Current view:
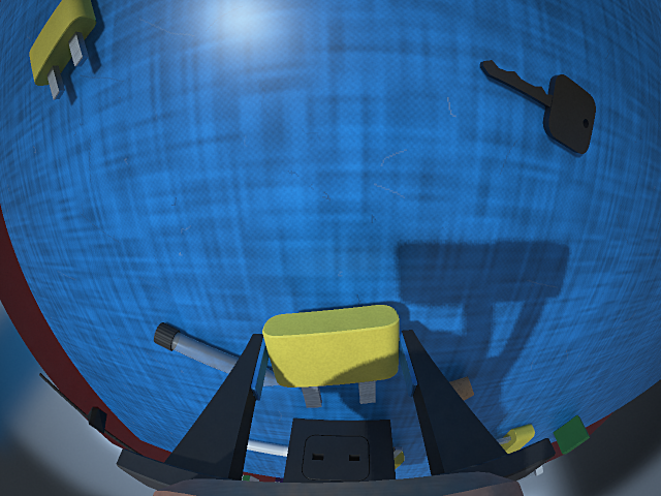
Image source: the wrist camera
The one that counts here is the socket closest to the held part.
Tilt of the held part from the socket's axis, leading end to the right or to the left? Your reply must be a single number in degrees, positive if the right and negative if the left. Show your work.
Leading end at (340, 403)
30 mm back along its center line: (333, 347)
If it were straight, that would be at (341, 357)
The difference has a component of 7.9 px to the left
At about 2.9 px/mm, that's 7.9 / 2.9 = 2.7 mm
Its tail end leans asin(2.7 / 30) = 5° that way, so its leading end points to the right
Answer: 5
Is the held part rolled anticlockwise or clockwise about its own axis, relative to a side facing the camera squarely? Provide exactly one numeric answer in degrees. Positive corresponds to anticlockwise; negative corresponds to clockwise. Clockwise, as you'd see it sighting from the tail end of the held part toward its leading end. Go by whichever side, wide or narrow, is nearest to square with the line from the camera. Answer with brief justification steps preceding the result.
Across its leading end, its midline runs from (307, 405) to (375, 399)
Square to the camera, that would run from (307, 406) to (374, 397)
So it's rolled about 4° clockwise
Answer: -4
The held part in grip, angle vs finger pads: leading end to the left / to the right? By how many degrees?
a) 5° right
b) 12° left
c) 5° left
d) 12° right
a
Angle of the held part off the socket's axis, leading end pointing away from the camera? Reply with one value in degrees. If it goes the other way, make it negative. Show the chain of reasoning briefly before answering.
Leading end at (340, 403)
30 mm back along its center line: (333, 347)
If it were straight, that would be at (341, 357)
The difference has a component of 11.0 px further from the camera
At about 2.09 px/mm, that's 11.0 / 2.09 = 5.3 mm
Its tail end leans asin(5.3 / 30) = 10° that way, so its leading end points nearer to the camera
Answer: -10
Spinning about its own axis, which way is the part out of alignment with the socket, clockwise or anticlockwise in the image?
It's out anticlockwise.
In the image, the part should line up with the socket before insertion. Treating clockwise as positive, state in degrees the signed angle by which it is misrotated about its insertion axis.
-3°
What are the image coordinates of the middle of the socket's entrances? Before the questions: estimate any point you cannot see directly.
(336, 457)
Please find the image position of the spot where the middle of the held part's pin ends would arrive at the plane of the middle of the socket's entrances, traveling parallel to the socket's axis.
(340, 456)
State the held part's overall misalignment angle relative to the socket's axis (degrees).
11°
